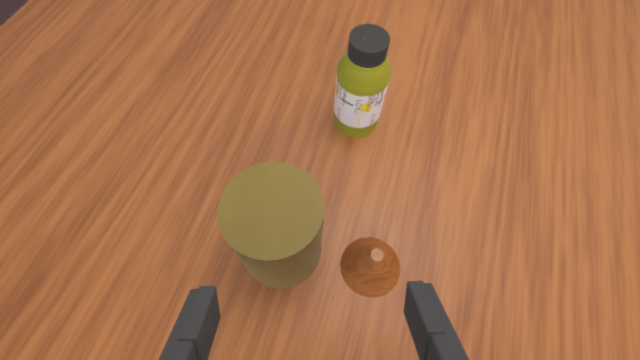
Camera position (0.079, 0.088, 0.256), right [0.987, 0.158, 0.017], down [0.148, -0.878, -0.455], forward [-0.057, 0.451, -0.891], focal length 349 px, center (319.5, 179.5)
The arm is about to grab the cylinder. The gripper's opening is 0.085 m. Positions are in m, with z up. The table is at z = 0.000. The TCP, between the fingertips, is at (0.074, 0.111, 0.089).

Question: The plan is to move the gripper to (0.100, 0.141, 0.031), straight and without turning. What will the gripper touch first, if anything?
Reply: The cylinder
